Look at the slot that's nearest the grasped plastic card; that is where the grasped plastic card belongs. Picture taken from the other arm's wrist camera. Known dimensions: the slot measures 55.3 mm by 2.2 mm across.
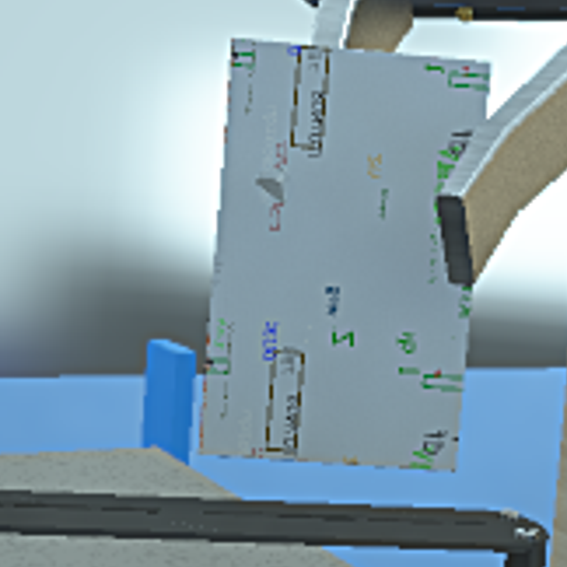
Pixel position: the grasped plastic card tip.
(327, 463)
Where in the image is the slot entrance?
(344, 517)
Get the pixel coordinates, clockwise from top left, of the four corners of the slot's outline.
(203, 510), (479, 521), (482, 524), (203, 513)
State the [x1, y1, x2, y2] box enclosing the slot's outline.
[203, 510, 482, 524]
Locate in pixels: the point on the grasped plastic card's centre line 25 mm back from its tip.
(337, 343)
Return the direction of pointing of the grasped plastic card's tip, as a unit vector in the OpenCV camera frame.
[-0.08, 1.00, 0.04]
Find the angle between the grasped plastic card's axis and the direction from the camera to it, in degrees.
79
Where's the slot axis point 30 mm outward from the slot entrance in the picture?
(356, 365)
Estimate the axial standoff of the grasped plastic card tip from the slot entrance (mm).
6.1
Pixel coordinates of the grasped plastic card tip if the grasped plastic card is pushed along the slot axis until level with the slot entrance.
(325, 491)
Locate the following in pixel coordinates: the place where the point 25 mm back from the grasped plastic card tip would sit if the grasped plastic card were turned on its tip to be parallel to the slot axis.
(337, 344)
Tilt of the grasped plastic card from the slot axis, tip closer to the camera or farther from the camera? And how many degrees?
2° closer
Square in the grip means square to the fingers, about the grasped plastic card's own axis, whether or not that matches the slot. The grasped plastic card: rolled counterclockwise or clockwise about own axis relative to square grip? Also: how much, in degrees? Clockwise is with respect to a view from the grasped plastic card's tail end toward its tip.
29° counterclockwise
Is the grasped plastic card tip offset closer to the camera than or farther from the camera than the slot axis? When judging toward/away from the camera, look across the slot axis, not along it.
farther
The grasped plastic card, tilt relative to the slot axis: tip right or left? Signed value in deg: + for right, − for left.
0
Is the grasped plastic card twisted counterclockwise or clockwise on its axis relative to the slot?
clockwise
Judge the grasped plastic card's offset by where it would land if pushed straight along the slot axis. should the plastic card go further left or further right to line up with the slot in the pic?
further right
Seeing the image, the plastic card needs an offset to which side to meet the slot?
The right
